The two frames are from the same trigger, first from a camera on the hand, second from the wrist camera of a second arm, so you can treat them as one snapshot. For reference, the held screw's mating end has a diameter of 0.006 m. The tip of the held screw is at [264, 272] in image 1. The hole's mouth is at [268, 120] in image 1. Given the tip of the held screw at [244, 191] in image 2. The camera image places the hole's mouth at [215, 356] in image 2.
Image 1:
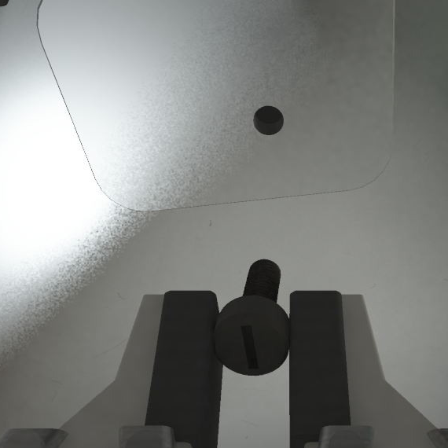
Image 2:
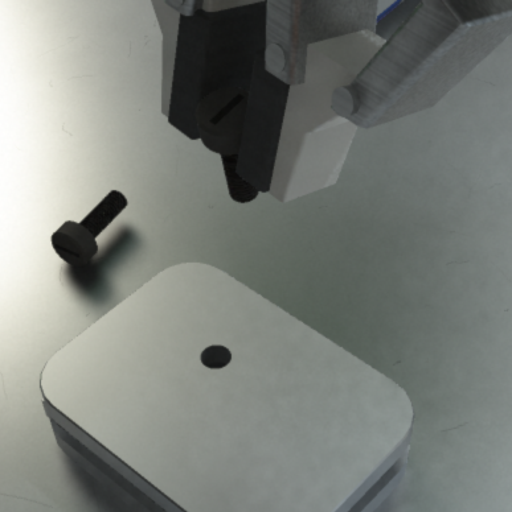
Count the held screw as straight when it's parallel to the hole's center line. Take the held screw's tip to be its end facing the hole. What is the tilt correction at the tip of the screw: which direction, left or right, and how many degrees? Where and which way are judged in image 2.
Left, 6°

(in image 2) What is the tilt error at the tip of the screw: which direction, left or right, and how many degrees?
Right, 6°

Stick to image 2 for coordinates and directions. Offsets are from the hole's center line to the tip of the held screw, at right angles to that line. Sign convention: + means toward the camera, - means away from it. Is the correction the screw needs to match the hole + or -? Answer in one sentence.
The correction is +.

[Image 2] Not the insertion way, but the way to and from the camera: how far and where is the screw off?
6.2 mm too far from the camera

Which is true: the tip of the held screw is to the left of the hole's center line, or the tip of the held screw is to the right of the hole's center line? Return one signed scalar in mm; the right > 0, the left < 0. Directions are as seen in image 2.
7.9

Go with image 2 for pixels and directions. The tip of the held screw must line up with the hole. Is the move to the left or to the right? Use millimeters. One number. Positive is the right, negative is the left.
-7.9

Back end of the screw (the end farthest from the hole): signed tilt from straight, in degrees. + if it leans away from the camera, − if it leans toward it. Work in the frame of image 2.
-10°

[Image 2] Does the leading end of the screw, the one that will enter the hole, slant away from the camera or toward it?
away
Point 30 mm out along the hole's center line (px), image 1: [264, 189]
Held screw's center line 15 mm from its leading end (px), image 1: [255, 317]
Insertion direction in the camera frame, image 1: [0.00, -0.67, 0.74]
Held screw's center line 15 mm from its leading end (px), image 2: [233, 139]
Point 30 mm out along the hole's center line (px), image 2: [207, 261]
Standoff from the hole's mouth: 42.2 mm
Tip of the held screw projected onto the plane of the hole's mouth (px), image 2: [250, 333]
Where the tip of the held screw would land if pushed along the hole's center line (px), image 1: [269, 161]
